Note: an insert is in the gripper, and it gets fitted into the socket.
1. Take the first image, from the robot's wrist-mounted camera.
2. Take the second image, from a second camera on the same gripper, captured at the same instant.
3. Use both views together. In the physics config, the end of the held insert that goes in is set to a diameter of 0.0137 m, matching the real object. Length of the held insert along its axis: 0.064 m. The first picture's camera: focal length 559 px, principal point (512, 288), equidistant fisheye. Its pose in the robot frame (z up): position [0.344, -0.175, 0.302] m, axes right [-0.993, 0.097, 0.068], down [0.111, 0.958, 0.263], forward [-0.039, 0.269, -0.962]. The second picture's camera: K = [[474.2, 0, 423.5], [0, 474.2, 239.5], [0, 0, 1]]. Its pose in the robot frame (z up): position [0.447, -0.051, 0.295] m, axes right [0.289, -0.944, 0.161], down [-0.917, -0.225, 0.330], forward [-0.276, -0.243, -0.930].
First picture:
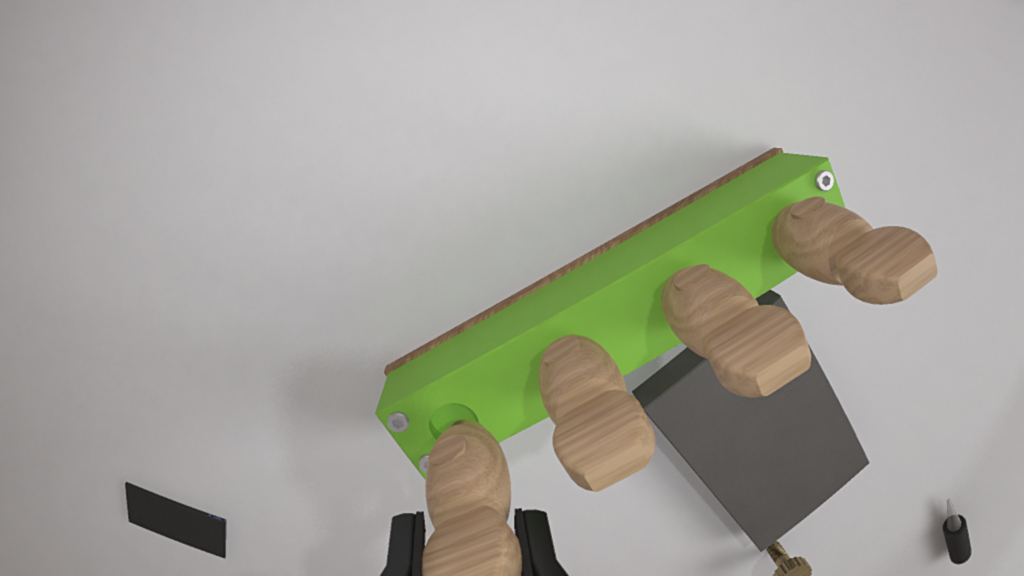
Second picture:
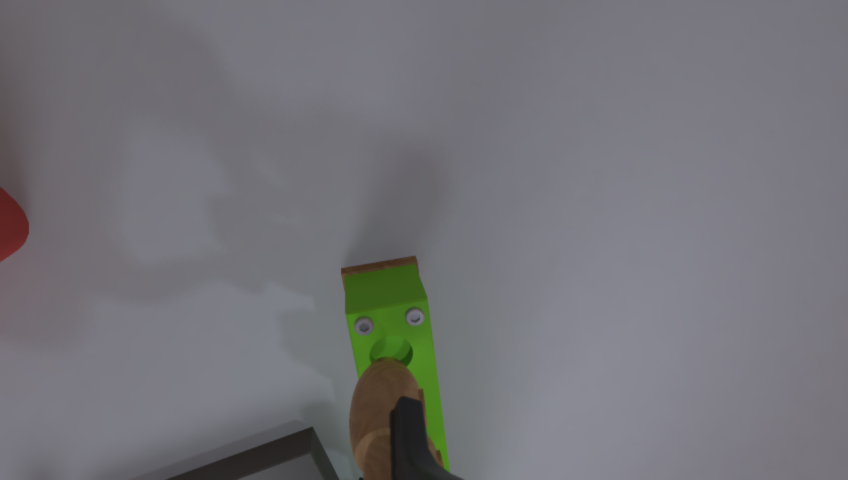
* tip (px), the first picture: (466, 437)
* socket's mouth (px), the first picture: (454, 425)
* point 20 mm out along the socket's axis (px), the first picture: (452, 459)
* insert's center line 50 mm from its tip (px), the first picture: (471, 557)
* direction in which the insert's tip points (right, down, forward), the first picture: [-0.09, -0.33, 0.94]
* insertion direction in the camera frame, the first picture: [-0.07, -0.26, 0.96]
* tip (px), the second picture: (386, 372)
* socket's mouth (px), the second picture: (391, 354)
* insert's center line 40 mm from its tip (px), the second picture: (388, 461)
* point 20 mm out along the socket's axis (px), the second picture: (397, 389)
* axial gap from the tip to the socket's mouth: 5.9 mm
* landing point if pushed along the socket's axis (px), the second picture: (385, 363)
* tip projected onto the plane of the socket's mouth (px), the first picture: (466, 427)
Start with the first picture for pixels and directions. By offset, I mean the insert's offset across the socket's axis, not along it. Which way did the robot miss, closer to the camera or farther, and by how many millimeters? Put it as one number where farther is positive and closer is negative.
+0.7 mm
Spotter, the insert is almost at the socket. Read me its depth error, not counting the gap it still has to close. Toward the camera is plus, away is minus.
-0.7 mm
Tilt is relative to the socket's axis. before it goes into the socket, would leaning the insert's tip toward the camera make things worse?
yes
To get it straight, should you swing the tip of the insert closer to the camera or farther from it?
farther
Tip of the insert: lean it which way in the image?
Right
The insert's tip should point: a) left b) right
b
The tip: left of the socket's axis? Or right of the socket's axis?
right
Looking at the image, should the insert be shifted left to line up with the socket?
Yes
